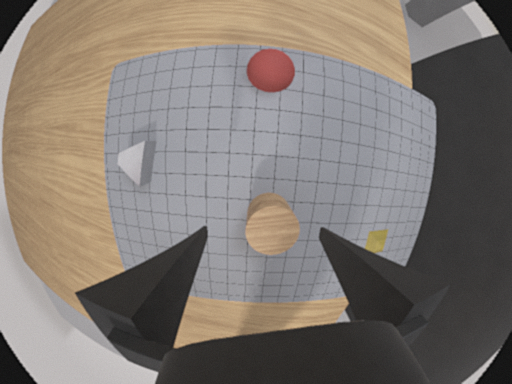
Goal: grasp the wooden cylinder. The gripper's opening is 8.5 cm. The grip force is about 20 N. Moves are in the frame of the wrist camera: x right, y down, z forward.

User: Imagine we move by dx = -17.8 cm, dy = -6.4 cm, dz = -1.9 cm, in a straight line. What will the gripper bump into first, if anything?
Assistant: Nothing
